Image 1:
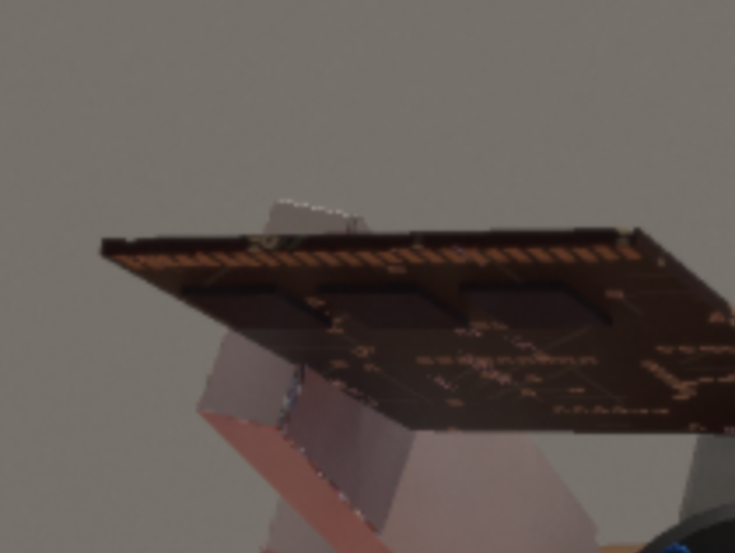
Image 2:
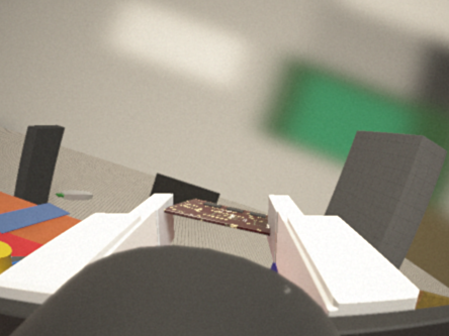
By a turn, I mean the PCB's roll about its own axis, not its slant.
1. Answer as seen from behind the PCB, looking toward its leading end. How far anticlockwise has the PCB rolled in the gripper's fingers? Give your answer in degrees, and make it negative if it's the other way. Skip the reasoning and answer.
-11
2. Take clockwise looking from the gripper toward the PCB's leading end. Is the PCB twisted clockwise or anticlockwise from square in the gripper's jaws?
clockwise
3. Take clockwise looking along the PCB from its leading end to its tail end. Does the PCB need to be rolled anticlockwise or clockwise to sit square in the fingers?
clockwise
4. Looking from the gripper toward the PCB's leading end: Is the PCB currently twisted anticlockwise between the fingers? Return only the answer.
no
